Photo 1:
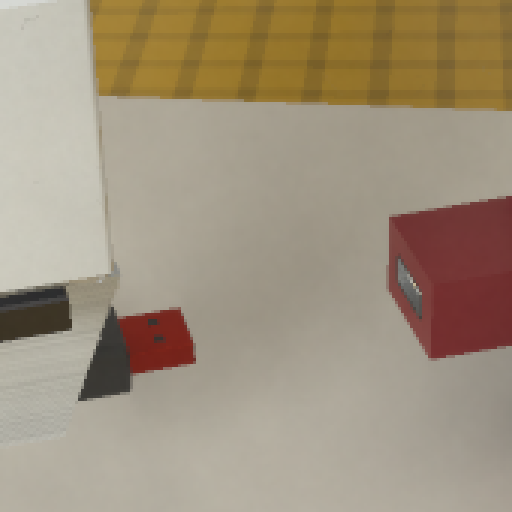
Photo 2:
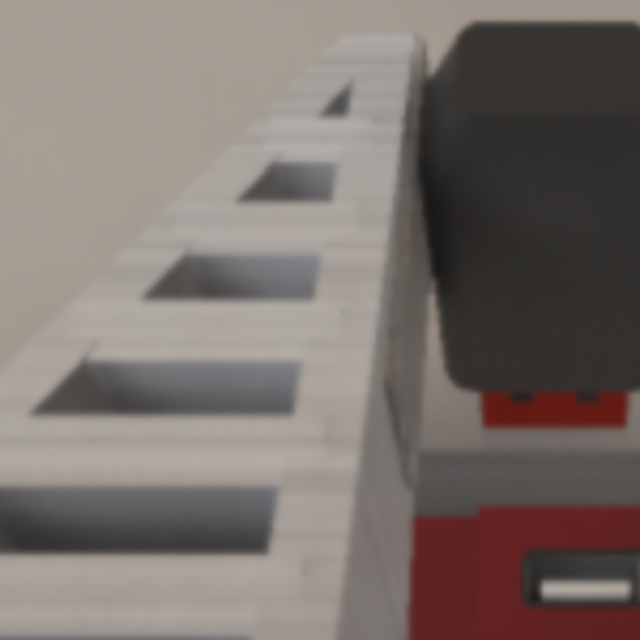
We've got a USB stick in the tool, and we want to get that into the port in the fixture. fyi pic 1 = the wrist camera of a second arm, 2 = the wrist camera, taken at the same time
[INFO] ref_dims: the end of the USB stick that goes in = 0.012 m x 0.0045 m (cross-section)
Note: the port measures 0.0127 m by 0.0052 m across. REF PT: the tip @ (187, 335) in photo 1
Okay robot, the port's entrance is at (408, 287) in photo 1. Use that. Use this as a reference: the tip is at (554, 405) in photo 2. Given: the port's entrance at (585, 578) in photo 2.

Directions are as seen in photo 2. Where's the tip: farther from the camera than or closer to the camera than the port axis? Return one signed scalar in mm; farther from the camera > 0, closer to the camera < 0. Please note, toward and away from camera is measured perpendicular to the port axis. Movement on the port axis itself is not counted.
0
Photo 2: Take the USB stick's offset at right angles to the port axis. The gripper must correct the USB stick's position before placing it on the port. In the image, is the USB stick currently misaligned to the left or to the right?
To the left
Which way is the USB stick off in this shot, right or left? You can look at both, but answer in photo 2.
It's off to the left.
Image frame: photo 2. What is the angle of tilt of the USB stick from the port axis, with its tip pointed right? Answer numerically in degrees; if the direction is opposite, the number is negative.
0
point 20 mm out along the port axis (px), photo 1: (303, 305)
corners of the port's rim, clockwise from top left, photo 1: (397, 257), (420, 294), (420, 317), (397, 280)
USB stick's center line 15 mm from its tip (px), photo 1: (105, 349)
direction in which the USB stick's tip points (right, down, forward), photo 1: [0.98, -0.17, 0.08]
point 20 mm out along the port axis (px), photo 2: (589, 506)
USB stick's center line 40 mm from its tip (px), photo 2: (554, 103)
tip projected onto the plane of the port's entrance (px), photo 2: (554, 581)
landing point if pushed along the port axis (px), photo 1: (415, 295)
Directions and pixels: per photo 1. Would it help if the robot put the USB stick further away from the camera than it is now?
Yes
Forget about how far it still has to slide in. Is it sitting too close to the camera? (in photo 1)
Yes
